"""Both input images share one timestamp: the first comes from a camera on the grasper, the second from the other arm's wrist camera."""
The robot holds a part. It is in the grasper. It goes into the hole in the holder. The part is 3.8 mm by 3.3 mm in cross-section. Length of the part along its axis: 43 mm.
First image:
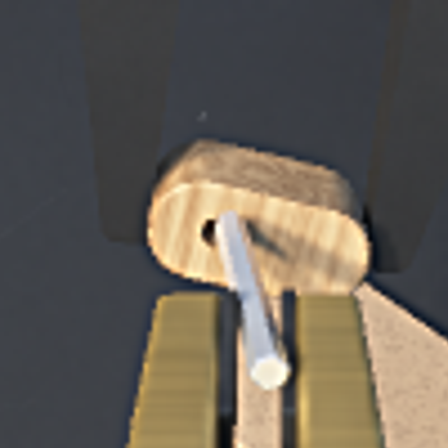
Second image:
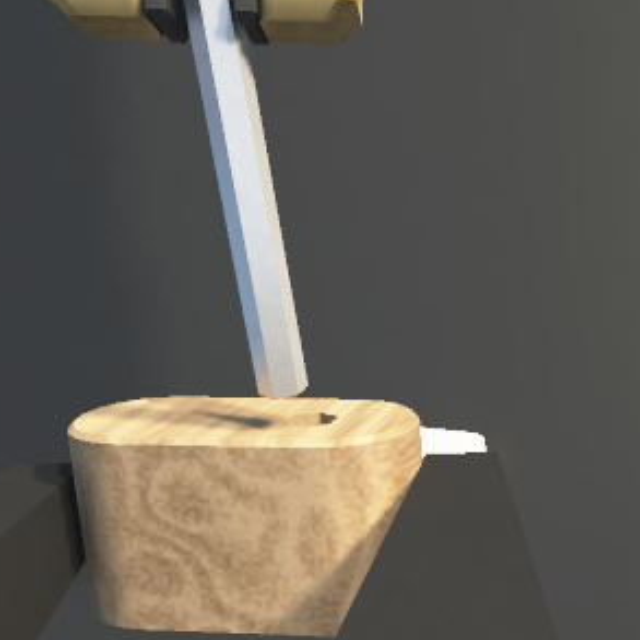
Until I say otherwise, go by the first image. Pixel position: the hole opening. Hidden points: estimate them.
(217, 232)
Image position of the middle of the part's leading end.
(229, 224)
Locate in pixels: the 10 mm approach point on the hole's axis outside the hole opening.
(217, 266)
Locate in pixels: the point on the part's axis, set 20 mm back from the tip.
(245, 283)
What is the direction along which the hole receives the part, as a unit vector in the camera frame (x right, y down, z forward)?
[-0.04, -0.30, 0.95]
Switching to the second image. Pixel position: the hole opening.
(310, 419)
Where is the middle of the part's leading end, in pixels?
(284, 392)
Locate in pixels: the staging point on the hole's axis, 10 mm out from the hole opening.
(299, 295)
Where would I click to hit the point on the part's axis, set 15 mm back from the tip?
(248, 200)
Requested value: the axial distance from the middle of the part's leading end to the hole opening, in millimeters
2.9
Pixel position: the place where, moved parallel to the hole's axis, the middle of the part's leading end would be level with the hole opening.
(287, 428)
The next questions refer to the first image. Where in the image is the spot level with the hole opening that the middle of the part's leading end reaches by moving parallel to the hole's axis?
(229, 215)
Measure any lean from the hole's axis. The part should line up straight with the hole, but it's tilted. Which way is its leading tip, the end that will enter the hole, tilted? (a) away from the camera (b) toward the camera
a
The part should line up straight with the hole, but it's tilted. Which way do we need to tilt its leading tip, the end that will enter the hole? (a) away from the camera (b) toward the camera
b
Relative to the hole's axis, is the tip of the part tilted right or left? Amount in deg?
4° left
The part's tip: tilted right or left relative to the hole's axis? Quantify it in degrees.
4° left
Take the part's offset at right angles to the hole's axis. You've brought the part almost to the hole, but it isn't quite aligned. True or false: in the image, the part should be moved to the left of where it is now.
True
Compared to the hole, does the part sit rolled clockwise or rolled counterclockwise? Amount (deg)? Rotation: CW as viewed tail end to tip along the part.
Hard to tell from this view: probably between 18° clockwise and 20° counterclockwise. A closer look or another angle would help.
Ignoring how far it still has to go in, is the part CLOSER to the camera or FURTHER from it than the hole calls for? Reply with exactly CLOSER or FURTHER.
CLOSER
